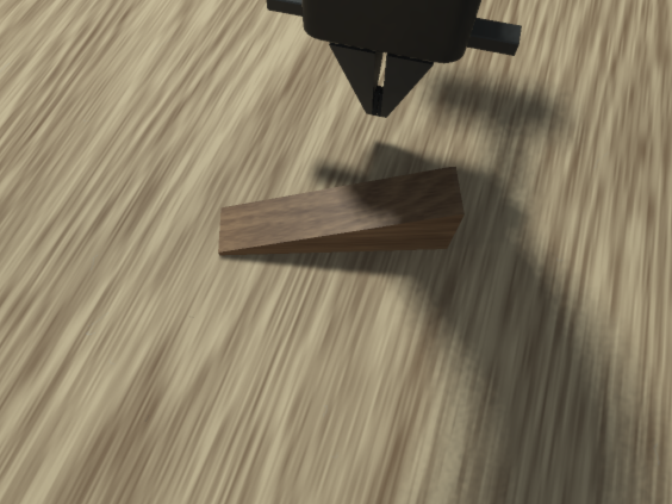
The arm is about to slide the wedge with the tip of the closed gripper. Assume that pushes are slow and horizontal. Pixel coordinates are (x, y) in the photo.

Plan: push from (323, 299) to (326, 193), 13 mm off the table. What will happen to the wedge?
It slides, and turns clockwise by about 30° (seen from above).

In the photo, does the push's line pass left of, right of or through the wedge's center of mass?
Left of it

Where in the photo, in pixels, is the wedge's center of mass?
(364, 217)

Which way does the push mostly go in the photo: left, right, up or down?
up
